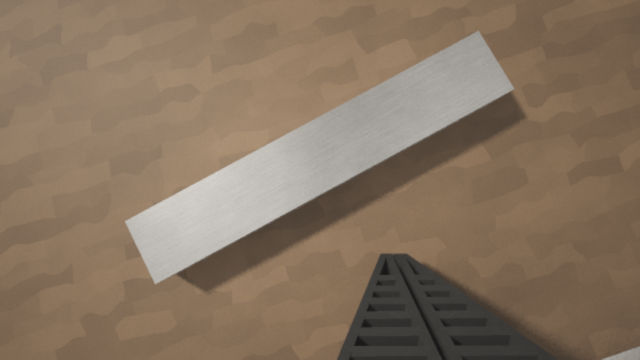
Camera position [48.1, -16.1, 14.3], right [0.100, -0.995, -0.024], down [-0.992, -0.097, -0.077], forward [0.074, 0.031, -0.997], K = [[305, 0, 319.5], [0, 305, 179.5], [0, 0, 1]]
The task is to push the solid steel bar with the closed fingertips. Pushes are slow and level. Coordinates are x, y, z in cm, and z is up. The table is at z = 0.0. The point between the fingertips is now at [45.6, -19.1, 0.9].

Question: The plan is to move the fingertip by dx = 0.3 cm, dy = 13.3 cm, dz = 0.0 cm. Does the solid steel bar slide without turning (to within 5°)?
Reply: No.
